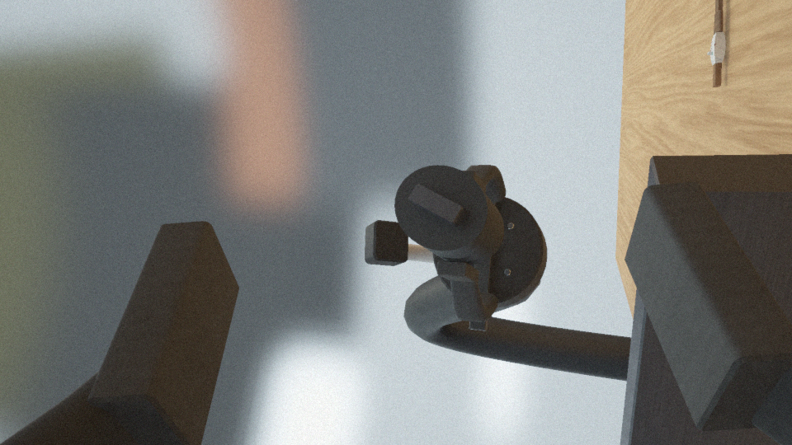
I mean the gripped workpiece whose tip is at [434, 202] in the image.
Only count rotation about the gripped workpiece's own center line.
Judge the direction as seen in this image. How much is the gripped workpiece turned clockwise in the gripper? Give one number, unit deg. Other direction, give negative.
26.0
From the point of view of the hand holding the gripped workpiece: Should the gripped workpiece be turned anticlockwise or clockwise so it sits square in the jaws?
clockwise
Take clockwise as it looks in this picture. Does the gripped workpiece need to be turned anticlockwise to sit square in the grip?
yes
